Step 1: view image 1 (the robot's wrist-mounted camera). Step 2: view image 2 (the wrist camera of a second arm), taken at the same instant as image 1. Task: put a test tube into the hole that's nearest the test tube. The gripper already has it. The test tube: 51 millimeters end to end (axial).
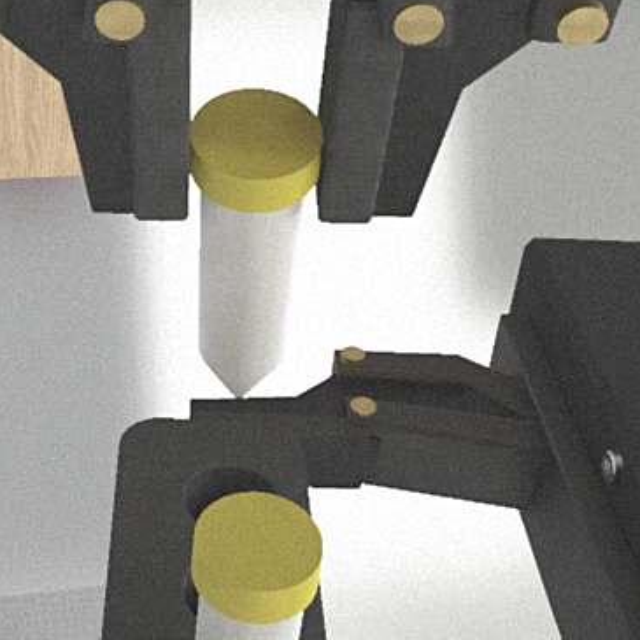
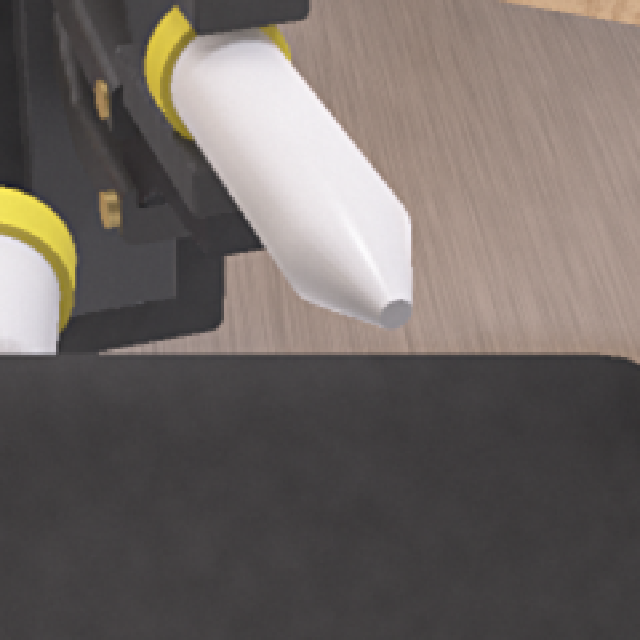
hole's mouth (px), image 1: (231, 497)
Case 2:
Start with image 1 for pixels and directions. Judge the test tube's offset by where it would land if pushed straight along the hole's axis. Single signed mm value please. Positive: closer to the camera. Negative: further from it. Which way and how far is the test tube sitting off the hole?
-1
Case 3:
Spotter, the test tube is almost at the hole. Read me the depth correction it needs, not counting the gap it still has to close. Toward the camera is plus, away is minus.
+1 mm
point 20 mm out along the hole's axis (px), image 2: (389, 315)
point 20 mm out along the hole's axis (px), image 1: (242, 397)
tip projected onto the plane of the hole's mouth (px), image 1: (227, 494)
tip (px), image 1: (238, 388)
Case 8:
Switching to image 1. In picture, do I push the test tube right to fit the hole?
Yes
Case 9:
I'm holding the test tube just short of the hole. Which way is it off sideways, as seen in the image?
Left.
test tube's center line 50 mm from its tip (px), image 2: (213, 61)
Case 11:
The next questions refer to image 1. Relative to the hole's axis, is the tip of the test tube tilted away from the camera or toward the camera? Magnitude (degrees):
away, 17°
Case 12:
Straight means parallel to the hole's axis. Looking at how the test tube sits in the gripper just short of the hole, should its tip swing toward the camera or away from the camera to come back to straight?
Its tip should swing 17° toward the camera.
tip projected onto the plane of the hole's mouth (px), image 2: (421, 477)
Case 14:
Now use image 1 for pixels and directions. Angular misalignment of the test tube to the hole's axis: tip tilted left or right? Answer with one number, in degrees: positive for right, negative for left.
1
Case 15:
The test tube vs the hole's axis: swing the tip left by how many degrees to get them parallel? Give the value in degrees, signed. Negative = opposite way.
1
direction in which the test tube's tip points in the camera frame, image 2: [0.30, 0.67, -0.68]
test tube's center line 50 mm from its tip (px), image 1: (255, 137)
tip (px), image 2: (395, 314)
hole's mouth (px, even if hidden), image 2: (412, 471)
